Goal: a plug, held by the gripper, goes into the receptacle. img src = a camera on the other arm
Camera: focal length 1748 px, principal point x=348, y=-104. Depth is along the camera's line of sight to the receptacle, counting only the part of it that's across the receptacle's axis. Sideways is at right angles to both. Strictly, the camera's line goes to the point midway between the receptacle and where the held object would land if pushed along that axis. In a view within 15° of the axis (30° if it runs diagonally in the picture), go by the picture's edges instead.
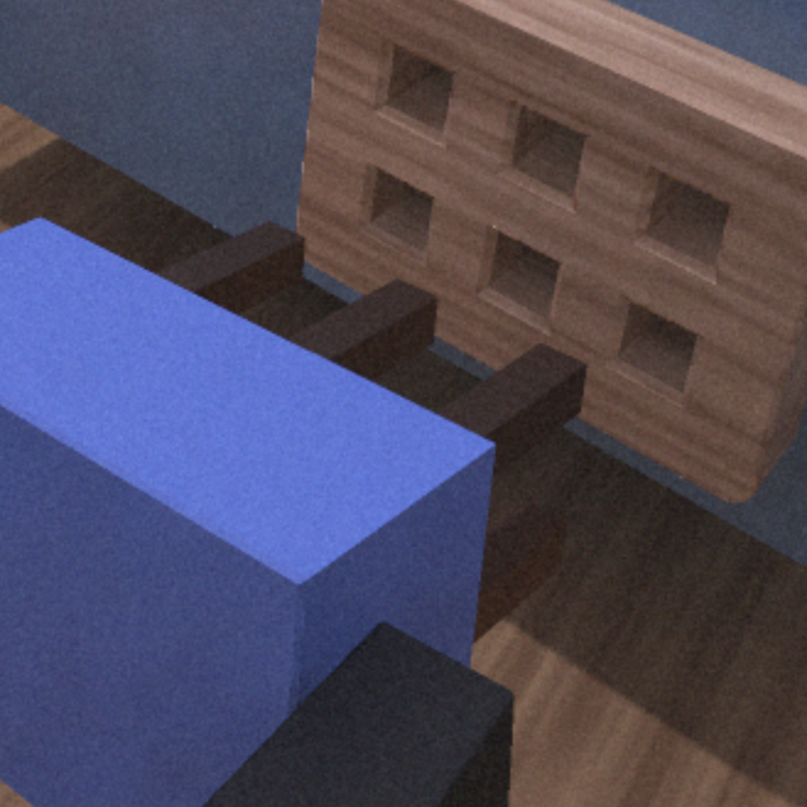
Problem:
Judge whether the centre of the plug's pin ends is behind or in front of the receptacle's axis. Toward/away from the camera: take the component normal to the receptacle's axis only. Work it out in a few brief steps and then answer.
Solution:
Leading end at x=407, y=386, receptacle at x=530, y=219
Gap along the axis ≈ 18.0 mm
Pushed straight in, it lands at x=538, y=268
Its miss has a component of 26.5 px away from the viewer
Scale that way ≈ 9.33 px/mm
Offset = 26.5 / 9.33 = 2.8 mm
Answer: Behind
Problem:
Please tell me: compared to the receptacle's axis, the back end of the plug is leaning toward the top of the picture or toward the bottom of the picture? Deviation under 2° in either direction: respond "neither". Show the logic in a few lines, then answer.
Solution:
Leading end at x=407, y=386
30 mm back along its center line: x=97, y=582
If it were straight, that would be at x=114, y=651
The difference has a component of 63.6 px toward the top of the picture
At about 17.72 px/mm, that's 63.6 / 17.72 = 3.6 mm
Its back end leans asin(3.6 / 30) = 7° that way, so its leading end points toward the bottom of the picture
Answer: Up
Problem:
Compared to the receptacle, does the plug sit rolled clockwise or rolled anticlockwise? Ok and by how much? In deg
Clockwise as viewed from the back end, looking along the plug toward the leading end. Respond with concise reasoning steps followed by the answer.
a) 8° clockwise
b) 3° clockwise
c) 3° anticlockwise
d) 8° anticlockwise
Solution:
Across its leading end, its midline runs from x=262, y=314 to x=573, y=468
Matched to the receptacle, that would run from x=265, y=292 to x=568, y=492
So it's rolled about 8° anticlockwise
Answer: d
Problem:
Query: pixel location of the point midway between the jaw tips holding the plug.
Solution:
x=116, y=561
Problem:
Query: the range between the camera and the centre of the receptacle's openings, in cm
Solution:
13.9 cm
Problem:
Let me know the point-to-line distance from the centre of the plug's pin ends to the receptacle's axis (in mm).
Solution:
4.3
